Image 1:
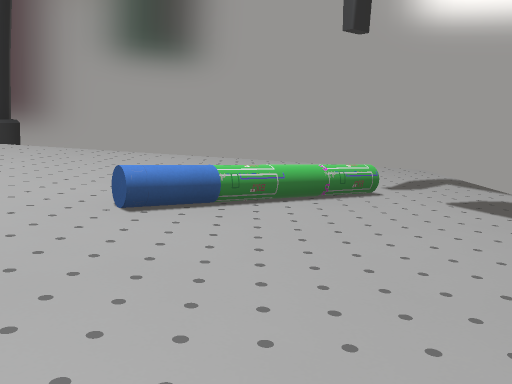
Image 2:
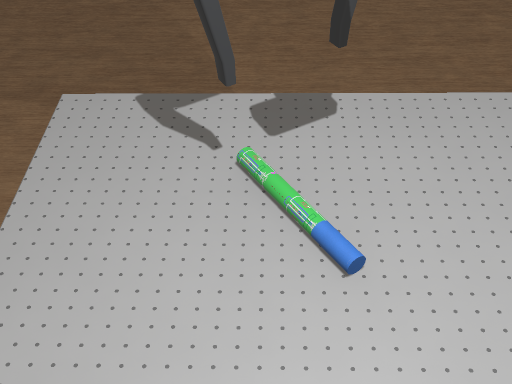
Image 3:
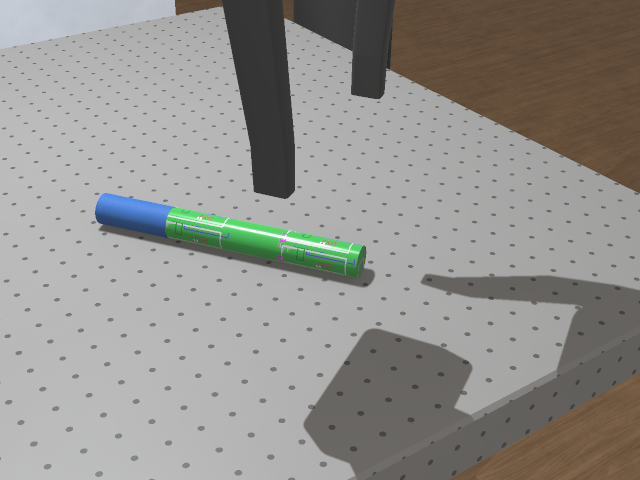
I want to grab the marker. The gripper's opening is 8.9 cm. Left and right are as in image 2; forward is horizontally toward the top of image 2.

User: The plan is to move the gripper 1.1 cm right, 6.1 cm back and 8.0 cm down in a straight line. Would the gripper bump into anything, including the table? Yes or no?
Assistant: No
